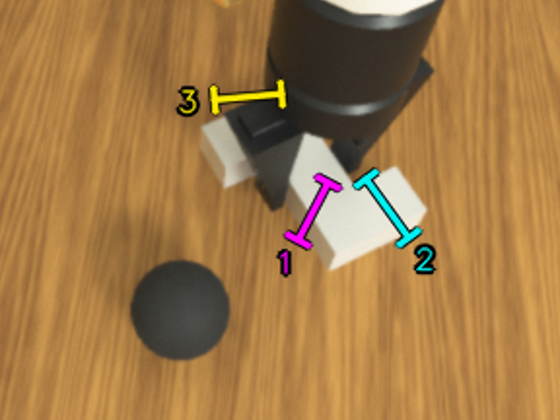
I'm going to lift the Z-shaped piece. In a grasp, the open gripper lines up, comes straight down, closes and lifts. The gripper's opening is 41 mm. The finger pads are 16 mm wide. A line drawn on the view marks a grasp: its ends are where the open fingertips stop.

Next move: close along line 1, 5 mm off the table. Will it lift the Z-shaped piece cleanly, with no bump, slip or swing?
No
